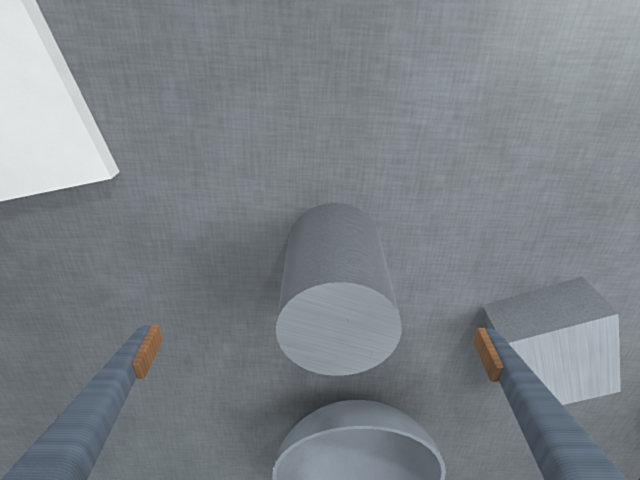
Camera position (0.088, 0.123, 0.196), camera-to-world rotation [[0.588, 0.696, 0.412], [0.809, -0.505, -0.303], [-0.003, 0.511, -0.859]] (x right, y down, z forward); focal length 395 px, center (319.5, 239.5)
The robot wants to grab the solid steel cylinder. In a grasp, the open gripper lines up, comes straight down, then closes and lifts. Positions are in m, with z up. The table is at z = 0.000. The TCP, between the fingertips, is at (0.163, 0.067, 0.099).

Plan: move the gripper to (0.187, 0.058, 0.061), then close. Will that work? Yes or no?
Yes

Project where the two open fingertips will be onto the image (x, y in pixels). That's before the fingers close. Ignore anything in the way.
(218, 311) and (451, 313)

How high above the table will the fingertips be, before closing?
0.061 m

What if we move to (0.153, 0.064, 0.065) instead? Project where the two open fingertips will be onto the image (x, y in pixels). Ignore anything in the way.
(165, 258) and (427, 260)

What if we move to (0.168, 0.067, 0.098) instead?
(173, 338) and (479, 341)

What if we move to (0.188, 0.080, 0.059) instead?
(258, 286) and (496, 288)

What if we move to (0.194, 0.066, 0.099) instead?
(223, 382) and (508, 384)

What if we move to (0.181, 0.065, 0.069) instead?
(214, 308) and (464, 310)

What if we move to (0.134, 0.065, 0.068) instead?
(129, 225) and (409, 228)

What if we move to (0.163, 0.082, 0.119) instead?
(176, 357) and (550, 360)
